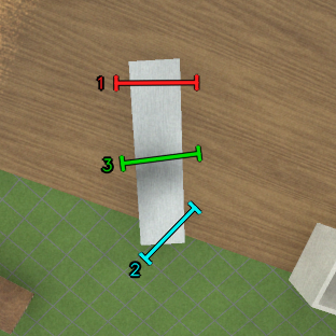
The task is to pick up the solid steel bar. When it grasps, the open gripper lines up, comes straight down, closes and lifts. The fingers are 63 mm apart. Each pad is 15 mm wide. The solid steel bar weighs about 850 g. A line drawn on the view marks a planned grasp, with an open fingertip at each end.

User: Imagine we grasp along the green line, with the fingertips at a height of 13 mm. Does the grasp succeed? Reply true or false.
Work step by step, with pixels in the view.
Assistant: Open fingertips: (122, 163) and (198, 153)
Way in: clear.
The fingers overlap it by 7 mm from their tips.
Width at the pads: 38 mm
Once gripped, the pads press on it head-on.
Weight: about 850 g
Center of mass: (158, 157), 1 mm horizontally from the middle of where it's gripped
The pads can hold that.
Answer: true
